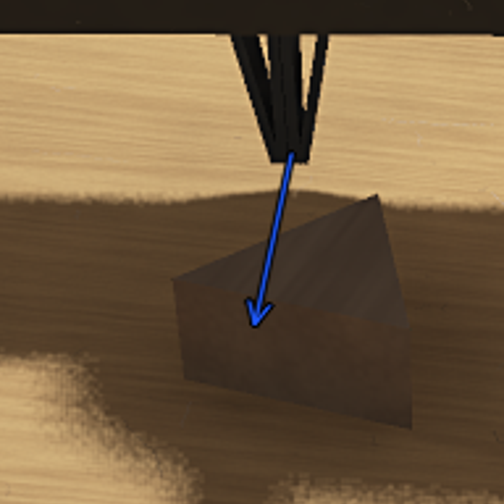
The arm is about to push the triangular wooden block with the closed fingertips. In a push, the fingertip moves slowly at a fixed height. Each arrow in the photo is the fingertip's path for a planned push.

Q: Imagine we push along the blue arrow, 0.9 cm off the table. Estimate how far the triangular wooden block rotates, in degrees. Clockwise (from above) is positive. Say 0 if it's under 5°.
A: -29
